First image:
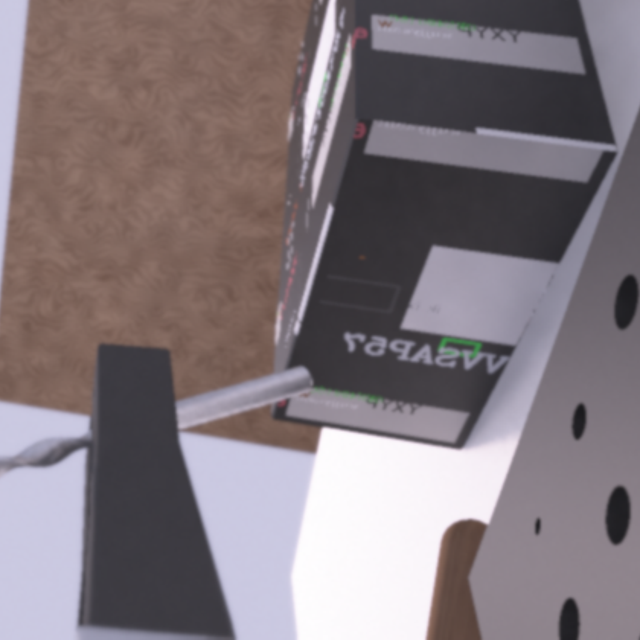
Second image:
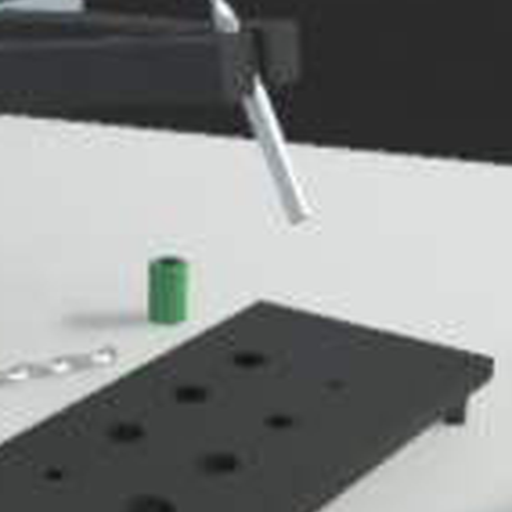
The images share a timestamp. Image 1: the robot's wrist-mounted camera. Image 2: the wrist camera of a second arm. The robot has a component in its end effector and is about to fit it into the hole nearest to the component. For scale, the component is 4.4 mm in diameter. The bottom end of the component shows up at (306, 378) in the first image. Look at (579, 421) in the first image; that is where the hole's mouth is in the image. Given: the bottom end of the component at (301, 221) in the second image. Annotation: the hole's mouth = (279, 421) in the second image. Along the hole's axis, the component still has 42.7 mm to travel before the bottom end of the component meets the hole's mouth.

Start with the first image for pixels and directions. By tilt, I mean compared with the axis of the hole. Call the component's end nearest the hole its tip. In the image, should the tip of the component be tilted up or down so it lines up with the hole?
down

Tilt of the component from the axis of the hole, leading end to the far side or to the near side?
far side

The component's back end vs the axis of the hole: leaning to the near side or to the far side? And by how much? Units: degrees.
24° to the near side

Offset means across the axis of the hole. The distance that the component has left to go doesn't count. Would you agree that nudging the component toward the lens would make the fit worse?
No
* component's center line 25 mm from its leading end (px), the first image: (172, 417)
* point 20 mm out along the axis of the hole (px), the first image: (450, 401)
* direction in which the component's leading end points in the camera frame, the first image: [0.93, -0.22, 0.28]
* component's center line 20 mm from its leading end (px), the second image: (263, 123)
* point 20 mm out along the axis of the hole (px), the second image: (282, 331)
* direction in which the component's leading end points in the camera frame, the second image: [0.35, 0.94, -0.05]
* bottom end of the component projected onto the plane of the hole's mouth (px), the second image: (293, 422)
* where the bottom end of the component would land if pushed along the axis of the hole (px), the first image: (572, 420)

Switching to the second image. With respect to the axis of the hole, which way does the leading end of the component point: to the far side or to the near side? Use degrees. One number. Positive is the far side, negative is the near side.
-23
